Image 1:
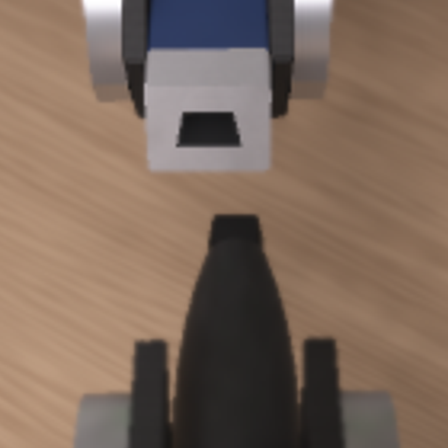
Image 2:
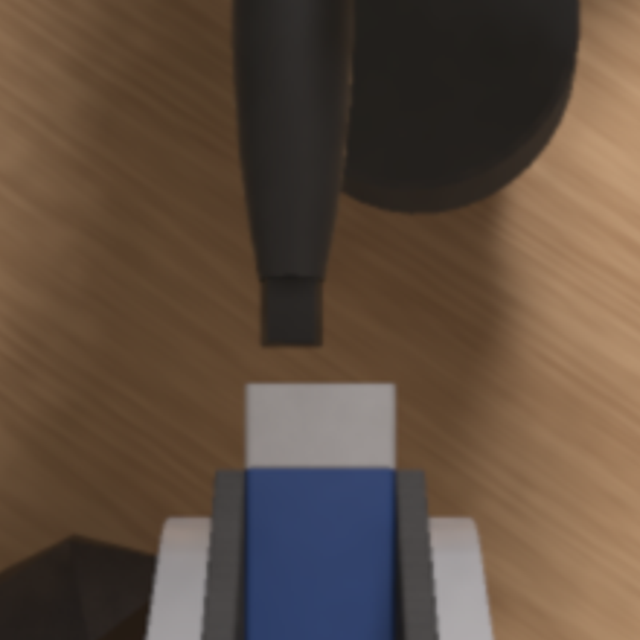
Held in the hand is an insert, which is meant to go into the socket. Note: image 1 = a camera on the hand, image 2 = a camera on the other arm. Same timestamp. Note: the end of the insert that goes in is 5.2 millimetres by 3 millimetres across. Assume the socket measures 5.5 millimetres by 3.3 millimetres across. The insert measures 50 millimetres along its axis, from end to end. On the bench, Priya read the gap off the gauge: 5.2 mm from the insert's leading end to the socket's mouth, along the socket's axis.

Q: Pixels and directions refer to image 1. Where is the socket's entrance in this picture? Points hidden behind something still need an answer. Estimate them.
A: (208, 129)

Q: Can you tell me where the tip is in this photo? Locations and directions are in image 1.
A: (235, 227)

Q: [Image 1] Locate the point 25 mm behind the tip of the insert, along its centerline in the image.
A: (236, 405)

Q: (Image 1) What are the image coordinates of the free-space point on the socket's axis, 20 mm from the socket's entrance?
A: (207, 268)

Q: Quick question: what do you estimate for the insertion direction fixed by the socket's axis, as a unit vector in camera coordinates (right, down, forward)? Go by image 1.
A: [0.00, -0.72, 0.69]

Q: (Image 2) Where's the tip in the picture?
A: (291, 345)

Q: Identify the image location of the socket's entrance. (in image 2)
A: (319, 393)

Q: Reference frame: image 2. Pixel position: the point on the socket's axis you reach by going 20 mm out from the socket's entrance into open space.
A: (319, 136)

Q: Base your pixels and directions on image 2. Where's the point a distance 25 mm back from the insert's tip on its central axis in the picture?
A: (292, 37)

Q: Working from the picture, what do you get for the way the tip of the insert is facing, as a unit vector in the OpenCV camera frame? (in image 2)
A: [0.00, 1.00, 0.05]

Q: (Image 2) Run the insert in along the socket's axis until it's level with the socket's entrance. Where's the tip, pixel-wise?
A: (291, 408)

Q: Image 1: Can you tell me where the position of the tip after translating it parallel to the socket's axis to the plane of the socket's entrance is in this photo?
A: (235, 194)

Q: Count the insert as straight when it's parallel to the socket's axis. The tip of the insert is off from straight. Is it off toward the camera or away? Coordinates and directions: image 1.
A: away

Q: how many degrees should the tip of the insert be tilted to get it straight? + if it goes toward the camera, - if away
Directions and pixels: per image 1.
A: +3°

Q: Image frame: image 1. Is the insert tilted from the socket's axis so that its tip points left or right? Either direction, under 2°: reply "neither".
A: neither

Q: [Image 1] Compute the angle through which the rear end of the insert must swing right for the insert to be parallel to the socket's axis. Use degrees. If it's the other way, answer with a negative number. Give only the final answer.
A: 0

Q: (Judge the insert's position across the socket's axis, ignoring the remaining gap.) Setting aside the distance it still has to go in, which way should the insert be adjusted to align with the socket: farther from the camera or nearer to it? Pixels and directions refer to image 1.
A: Nearer
